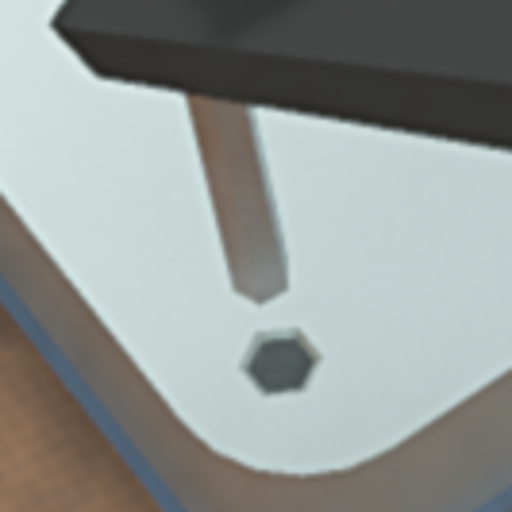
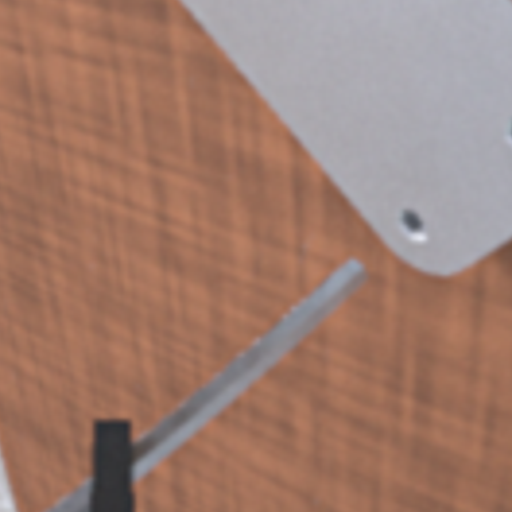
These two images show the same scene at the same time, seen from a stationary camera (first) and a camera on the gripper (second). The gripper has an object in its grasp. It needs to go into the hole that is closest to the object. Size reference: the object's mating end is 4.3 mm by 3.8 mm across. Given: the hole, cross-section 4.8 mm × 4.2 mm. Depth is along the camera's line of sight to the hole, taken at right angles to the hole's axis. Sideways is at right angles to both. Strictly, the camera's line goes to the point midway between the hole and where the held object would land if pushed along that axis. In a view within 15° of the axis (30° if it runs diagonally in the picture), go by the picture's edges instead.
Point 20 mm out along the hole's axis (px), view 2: (323, 302)
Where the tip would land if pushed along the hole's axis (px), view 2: (408, 223)
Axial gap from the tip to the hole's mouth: 12.1 mm
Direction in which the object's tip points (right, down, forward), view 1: [0.15, 0.44, 0.88]
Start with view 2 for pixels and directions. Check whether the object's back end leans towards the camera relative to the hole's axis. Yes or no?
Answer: No
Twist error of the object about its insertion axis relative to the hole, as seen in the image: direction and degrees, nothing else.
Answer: counterclockwise 24°
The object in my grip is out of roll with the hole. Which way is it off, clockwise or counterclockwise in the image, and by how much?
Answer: Counterclockwise, by 24°.
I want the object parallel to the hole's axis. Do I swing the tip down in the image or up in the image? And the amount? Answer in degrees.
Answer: 1° down
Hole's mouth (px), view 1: (280, 362)
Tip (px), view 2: (357, 269)
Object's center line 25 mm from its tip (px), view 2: (233, 379)
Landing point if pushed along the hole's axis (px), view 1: (273, 360)
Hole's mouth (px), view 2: (411, 224)
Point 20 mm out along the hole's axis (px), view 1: (260, 224)
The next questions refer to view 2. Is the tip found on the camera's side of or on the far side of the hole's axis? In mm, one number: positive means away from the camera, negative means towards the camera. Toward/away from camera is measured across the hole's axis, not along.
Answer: 0.3
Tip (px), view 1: (261, 278)
